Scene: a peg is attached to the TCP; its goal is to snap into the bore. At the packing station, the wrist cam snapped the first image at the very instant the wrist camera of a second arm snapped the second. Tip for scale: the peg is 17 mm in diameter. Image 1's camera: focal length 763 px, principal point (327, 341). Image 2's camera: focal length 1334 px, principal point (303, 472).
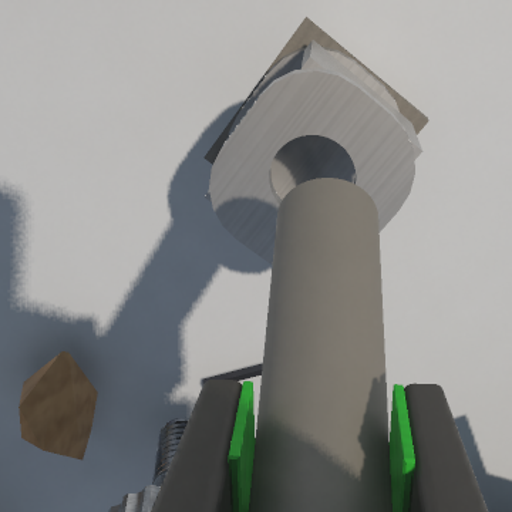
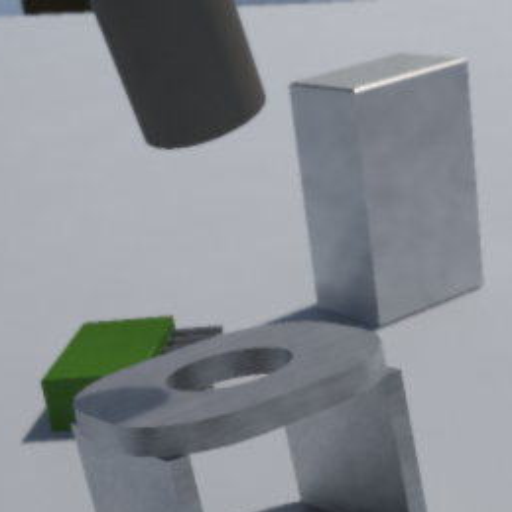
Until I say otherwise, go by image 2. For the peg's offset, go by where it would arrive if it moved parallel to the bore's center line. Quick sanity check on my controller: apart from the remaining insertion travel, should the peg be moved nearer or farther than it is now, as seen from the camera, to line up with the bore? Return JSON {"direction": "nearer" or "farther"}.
{"direction": "nearer"}
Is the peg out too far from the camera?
Yes
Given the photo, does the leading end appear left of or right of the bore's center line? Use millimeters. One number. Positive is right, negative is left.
4.3
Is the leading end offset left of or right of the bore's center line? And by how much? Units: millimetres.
4.3 mm right
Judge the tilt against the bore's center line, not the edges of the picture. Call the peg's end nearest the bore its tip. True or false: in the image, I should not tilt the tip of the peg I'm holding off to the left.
False
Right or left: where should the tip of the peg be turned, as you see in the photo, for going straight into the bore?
left
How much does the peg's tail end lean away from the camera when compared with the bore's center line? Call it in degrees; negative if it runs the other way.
-16.5
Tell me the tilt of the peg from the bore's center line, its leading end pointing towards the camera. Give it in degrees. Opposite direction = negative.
-16.5
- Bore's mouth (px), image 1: (312, 178)
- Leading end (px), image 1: (327, 220)
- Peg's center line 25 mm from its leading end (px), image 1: (325, 327)
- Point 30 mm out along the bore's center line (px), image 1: (308, 230)
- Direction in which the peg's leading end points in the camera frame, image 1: [0.02, -0.73, 0.68]
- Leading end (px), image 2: (204, 116)
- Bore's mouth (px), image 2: (228, 368)
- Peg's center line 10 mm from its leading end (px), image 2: (178, 44)
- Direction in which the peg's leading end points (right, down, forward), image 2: [0.29, 0.75, 0.59]
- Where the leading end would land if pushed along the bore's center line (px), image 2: (258, 358)
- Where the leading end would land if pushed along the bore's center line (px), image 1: (328, 163)
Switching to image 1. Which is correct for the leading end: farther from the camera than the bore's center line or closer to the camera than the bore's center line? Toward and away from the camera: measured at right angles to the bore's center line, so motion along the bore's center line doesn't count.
Closer
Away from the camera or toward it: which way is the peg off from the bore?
toward
